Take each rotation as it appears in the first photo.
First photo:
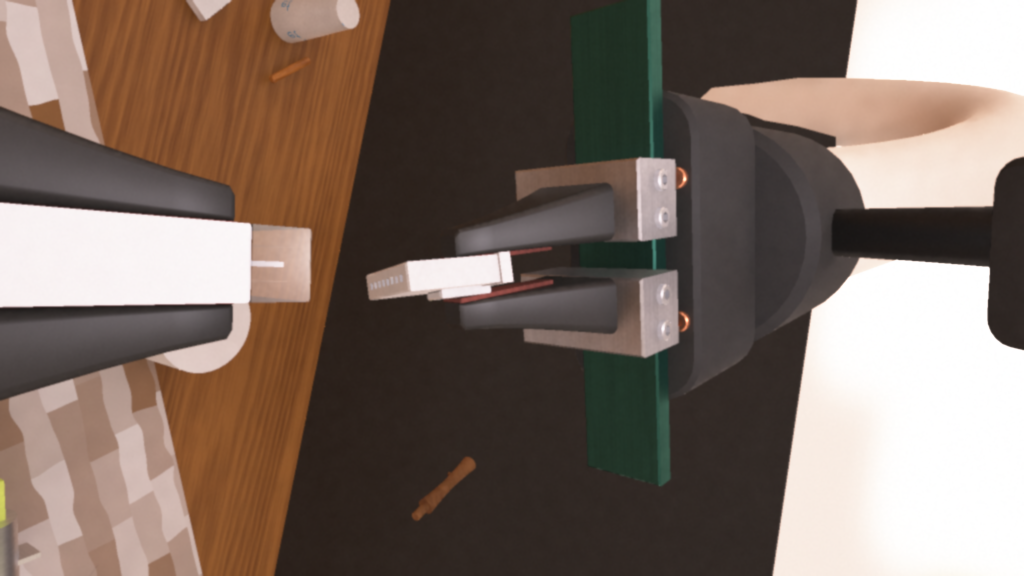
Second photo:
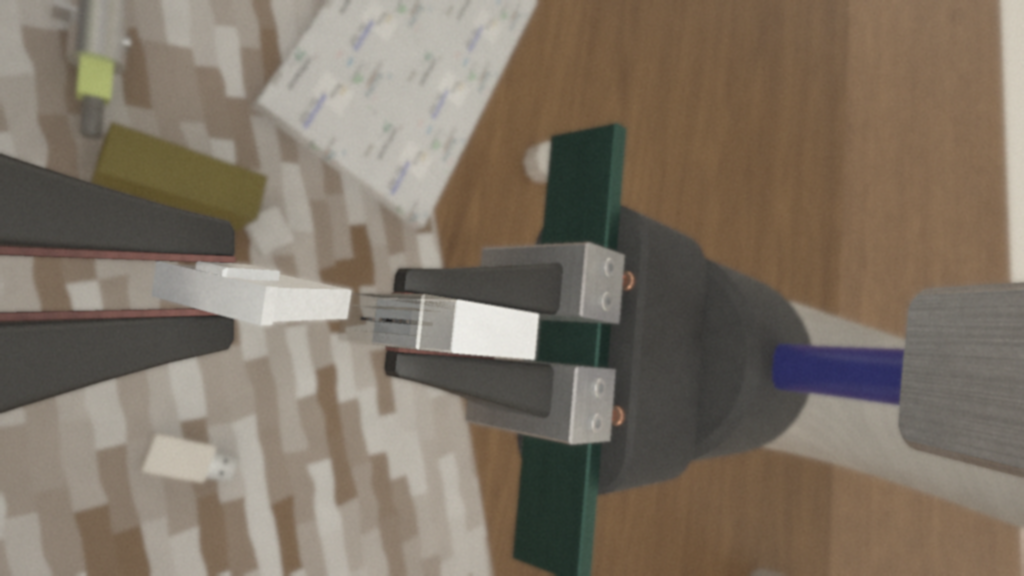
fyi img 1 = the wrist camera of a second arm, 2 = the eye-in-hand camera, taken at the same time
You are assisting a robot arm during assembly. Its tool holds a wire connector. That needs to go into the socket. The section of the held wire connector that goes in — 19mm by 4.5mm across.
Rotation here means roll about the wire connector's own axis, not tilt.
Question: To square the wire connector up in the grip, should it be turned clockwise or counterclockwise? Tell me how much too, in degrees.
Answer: Clockwise, 10°

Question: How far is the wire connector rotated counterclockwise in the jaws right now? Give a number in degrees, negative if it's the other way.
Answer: 10

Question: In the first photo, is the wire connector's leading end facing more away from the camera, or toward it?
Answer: Toward
